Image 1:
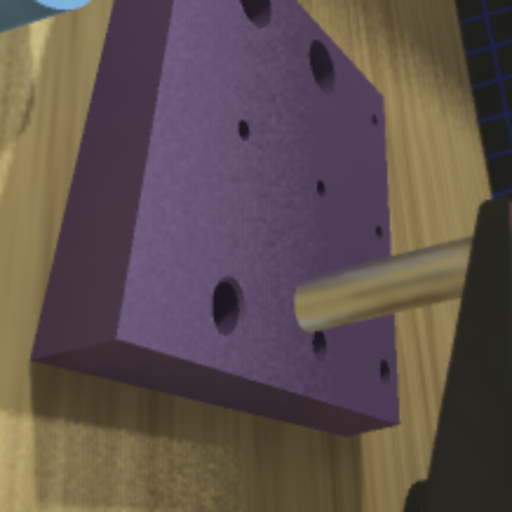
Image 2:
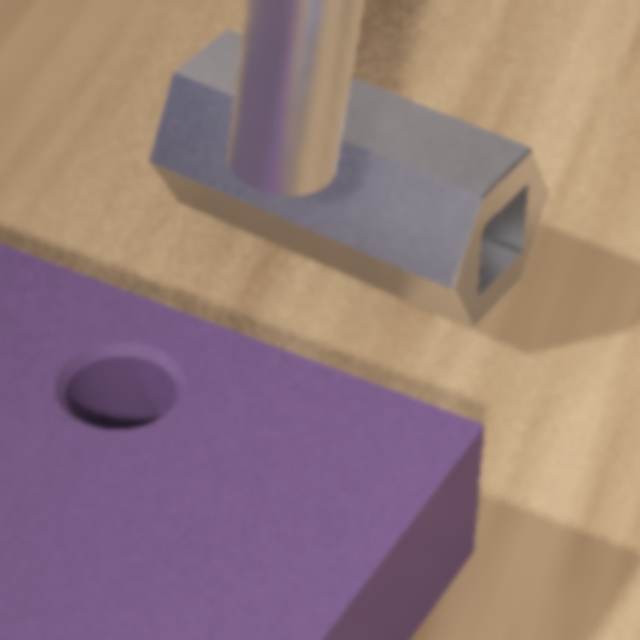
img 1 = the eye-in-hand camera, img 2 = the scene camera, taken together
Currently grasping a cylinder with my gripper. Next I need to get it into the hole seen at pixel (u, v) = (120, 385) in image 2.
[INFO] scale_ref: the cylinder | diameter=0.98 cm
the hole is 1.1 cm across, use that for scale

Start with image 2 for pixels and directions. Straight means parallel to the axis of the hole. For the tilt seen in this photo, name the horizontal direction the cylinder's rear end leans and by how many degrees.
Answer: Right, 7°

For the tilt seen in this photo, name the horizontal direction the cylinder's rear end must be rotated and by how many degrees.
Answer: Left, 7°

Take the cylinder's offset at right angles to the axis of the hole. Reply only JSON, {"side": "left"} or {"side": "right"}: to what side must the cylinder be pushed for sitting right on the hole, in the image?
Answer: {"side": "left"}

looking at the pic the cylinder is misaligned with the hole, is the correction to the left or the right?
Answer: to the left

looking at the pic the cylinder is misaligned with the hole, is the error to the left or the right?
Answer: to the right
